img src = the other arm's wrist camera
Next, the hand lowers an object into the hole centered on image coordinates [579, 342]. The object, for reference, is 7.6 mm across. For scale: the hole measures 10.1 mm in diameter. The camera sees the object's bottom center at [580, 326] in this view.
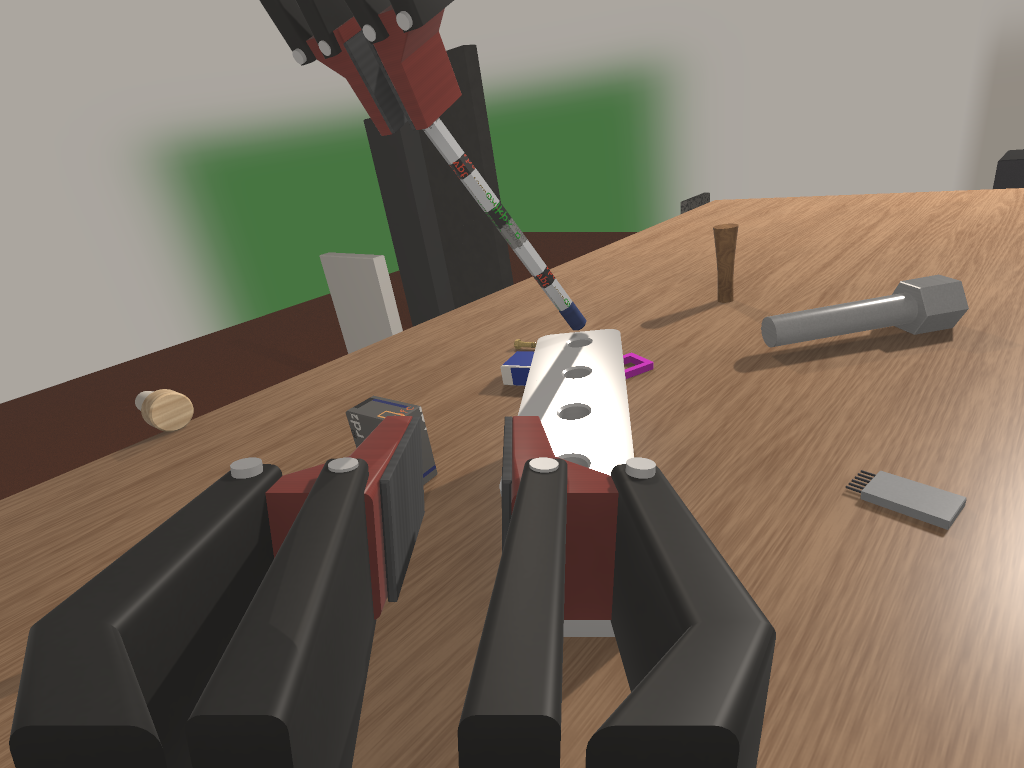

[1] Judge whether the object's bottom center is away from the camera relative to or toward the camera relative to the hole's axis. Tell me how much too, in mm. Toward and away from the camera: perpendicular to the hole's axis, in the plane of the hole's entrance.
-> Away, 14 mm

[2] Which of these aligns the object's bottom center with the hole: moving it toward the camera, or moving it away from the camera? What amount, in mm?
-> Toward, 14 mm

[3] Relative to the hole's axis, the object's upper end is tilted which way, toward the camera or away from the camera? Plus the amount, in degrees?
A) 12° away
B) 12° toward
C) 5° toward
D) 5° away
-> B

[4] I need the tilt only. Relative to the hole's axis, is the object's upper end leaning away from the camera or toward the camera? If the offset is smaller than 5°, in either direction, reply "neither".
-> Toward

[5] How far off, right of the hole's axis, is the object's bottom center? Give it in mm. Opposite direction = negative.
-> 1

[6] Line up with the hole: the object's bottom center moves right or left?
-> Left

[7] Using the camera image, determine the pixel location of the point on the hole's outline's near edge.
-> [579, 346]

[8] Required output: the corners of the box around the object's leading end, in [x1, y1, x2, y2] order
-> [575, 321, 585, 330]

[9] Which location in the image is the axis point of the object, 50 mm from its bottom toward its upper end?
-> [516, 239]

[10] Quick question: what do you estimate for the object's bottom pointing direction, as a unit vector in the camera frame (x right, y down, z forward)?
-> [0.58, 0.66, 0.48]

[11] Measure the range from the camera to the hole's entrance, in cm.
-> 24.4 cm

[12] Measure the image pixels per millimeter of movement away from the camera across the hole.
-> 0.8

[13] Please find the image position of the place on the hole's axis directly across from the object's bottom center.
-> [578, 336]

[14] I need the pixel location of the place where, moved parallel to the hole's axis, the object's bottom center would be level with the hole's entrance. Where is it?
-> [580, 331]

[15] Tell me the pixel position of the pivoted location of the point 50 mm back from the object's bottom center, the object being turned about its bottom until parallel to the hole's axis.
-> [567, 213]
